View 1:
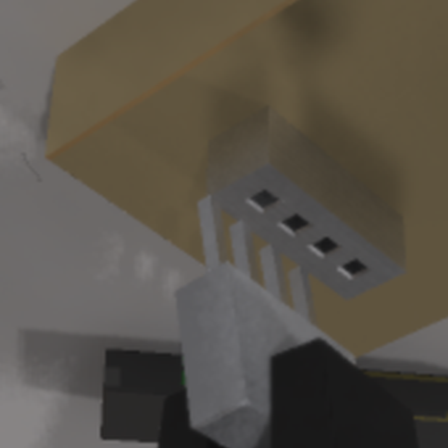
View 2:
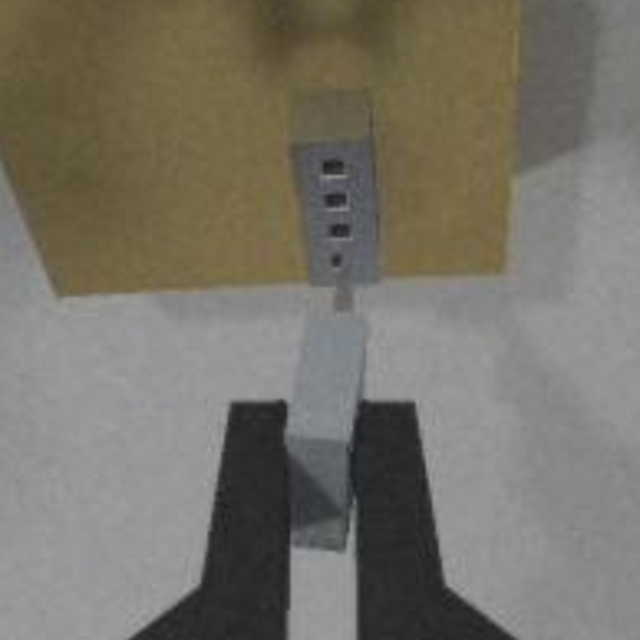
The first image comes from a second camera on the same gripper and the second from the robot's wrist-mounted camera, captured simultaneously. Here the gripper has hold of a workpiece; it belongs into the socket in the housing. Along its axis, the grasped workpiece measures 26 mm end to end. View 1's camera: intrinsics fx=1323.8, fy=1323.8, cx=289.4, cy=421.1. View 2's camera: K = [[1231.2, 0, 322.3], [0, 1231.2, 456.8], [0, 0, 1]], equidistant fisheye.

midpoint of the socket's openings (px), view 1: (310, 236)
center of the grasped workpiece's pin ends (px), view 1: (255, 238)
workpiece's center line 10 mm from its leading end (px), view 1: (267, 317)
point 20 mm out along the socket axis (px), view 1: (312, 396)
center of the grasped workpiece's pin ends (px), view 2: (348, 300)
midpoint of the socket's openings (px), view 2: (337, 218)
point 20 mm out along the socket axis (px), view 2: (338, 369)
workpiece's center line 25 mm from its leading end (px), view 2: (319, 489)
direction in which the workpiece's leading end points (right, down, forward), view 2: [0.13, -0.82, 0.55]
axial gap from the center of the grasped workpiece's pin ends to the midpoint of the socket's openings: 5 mm
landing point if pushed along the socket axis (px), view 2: (347, 266)
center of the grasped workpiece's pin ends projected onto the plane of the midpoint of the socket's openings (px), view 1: (255, 200)

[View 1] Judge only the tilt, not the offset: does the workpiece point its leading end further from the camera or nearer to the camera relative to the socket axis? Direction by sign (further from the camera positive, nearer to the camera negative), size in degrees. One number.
+1.6

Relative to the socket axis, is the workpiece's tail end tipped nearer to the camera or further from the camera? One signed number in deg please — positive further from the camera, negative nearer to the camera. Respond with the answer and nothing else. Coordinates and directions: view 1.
-1.6

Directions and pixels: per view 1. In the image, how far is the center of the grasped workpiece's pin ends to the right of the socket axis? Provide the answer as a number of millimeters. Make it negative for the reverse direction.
-6

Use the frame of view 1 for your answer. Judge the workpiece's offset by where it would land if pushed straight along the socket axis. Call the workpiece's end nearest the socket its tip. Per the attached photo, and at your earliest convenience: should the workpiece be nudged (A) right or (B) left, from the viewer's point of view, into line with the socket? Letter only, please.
A

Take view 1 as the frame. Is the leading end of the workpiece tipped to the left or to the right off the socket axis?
left

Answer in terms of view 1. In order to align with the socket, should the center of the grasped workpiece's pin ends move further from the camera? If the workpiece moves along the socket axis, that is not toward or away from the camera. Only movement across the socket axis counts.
yes

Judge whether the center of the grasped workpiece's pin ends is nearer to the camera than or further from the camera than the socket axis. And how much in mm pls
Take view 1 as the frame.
nearer, 6 mm

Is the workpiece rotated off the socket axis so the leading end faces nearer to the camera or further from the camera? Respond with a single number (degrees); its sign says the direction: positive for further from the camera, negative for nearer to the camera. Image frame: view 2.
+3.4

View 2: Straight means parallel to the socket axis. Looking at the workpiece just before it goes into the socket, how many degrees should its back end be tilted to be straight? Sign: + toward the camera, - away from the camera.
-3.4°
